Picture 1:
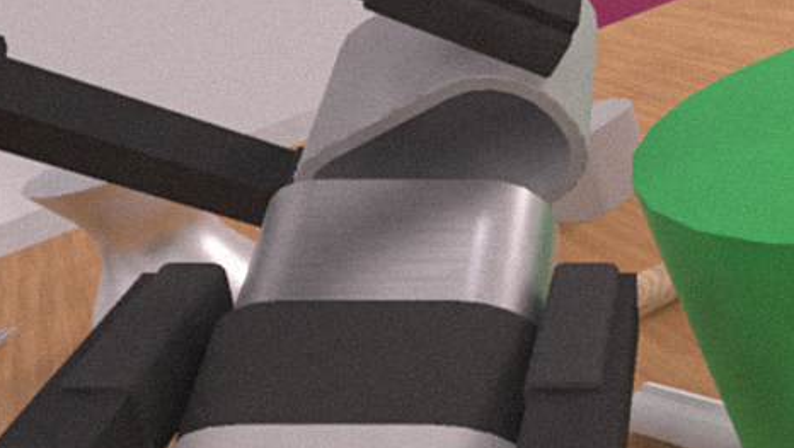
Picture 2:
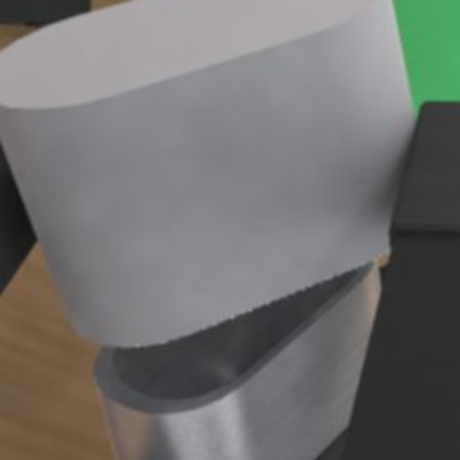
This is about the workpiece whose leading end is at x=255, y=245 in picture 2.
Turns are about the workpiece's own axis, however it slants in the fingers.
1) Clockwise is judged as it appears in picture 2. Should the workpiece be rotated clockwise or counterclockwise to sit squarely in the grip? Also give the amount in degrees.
clockwise, 30°
